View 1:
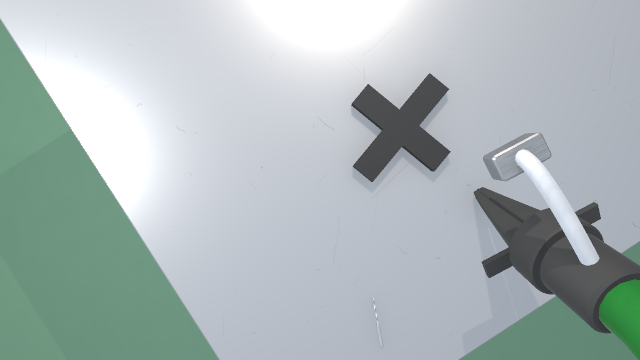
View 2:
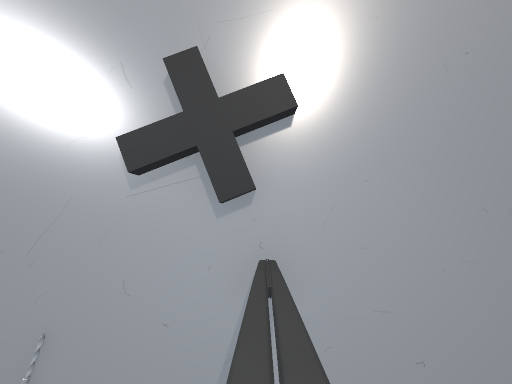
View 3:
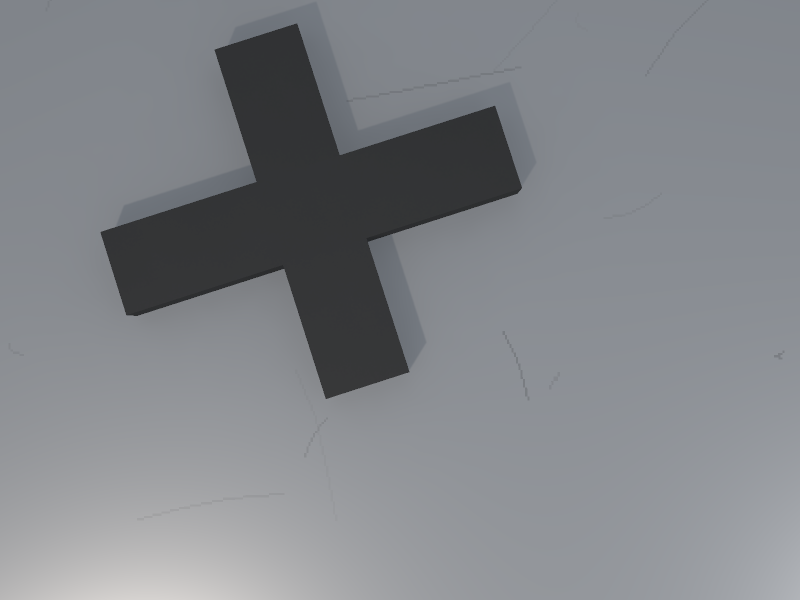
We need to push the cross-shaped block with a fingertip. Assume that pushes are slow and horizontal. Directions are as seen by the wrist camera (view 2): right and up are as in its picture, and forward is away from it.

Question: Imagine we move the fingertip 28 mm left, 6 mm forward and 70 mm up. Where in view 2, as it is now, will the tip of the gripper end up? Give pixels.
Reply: (231, 174)

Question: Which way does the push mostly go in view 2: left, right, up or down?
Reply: up

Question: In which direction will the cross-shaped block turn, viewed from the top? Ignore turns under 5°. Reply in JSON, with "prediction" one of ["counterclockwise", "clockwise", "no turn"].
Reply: {"prediction": "no turn"}
